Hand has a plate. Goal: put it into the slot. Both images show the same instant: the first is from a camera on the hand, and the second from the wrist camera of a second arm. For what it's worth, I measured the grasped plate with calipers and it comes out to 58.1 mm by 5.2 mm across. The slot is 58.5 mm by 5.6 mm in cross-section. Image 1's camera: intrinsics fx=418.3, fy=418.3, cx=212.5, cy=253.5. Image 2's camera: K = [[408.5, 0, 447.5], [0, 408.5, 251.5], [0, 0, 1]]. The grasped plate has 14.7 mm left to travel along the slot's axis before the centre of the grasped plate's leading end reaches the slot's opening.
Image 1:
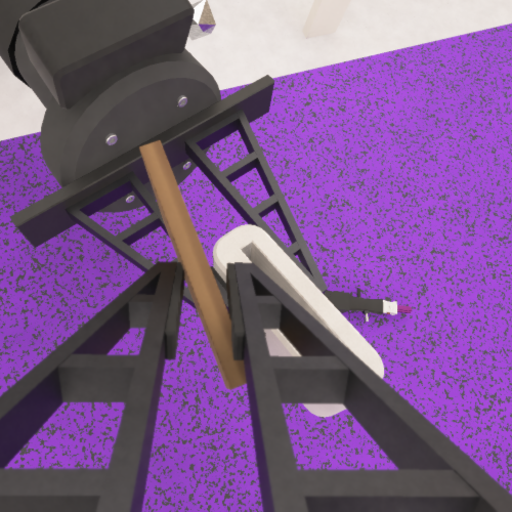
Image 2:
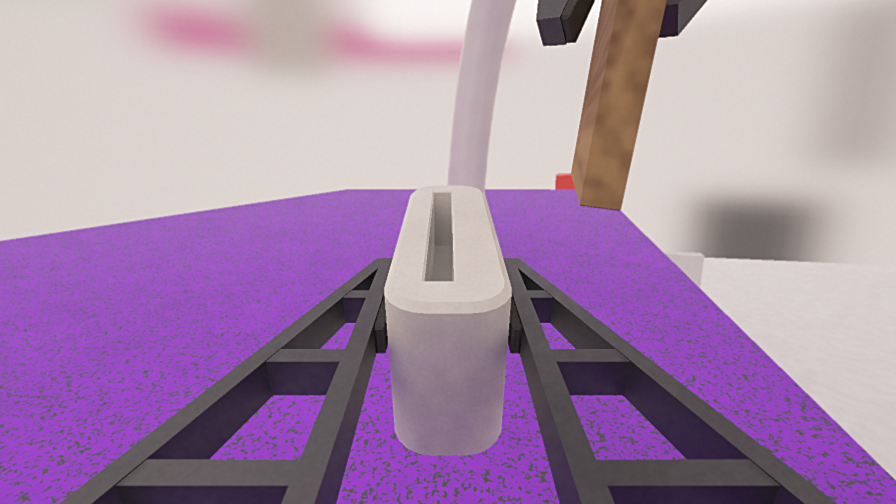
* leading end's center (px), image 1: (200, 296)
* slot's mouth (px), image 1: (297, 302)
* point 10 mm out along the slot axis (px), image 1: (302, 292)
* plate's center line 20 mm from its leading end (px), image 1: (197, 282)
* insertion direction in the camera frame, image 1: [0.02, 0.45, 0.89]
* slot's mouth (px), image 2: (441, 224)
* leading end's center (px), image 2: (587, 186)
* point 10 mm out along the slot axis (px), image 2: (441, 185)
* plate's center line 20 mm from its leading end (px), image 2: (607, 76)
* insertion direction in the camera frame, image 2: [0.00, 0.91, 0.42]
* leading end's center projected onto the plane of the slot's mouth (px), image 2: (577, 253)
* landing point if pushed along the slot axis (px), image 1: (202, 311)

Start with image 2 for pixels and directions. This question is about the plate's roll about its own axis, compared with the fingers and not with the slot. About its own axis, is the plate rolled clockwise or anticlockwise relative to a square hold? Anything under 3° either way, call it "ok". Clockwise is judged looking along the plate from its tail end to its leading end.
anticlockwise

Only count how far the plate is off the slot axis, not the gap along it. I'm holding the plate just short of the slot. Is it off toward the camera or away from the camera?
It's off toward the camera.

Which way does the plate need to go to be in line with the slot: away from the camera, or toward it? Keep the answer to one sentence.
It needs to go away from the camera.

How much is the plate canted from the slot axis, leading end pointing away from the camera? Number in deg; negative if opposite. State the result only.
-8.8

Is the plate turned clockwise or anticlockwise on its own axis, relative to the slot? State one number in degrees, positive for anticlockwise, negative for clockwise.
-15.5

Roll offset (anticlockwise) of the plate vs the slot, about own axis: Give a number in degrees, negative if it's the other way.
-15.5

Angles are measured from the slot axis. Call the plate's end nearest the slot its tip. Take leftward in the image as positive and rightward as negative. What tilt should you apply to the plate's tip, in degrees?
-4.1°

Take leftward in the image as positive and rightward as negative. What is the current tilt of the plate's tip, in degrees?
4.1°

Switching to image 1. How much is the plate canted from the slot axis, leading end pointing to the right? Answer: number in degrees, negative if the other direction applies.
-2.4
